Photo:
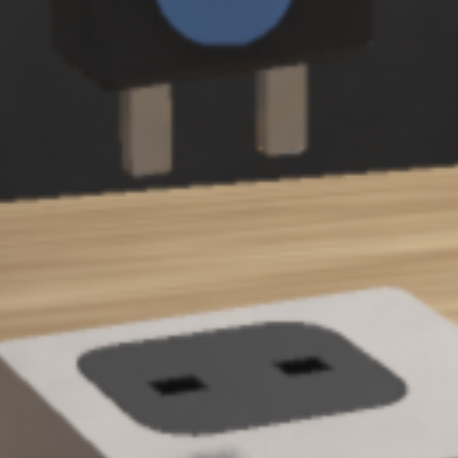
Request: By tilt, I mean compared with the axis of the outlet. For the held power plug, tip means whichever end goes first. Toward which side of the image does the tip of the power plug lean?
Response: Right
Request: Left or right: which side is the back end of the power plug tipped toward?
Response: Left
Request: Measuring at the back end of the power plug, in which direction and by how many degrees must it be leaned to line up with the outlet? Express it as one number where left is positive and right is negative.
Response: -3°
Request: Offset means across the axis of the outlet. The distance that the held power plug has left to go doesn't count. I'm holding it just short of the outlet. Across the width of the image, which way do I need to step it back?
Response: To the right.
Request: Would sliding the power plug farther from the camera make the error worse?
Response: No
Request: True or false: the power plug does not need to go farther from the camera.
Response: False
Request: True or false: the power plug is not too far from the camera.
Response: True
